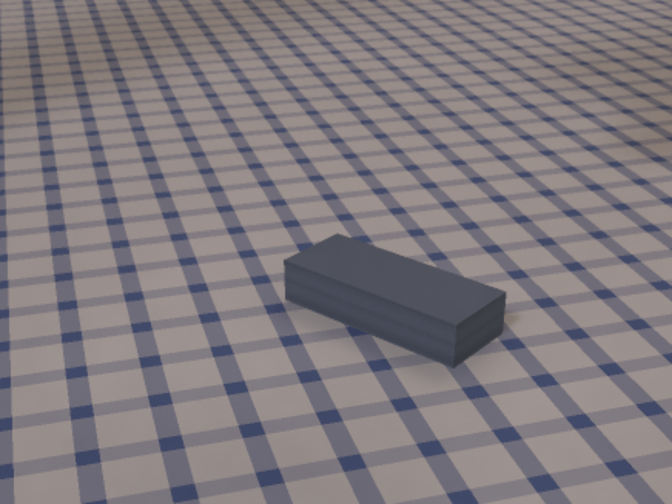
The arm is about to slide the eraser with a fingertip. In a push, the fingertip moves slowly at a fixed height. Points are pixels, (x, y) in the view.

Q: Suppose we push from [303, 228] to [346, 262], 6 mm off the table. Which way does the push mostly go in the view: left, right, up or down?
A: right

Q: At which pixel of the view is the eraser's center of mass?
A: [391, 296]

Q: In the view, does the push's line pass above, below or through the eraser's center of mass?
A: Through it

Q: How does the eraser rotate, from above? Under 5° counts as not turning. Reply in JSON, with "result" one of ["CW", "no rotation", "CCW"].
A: {"result": "no rotation"}
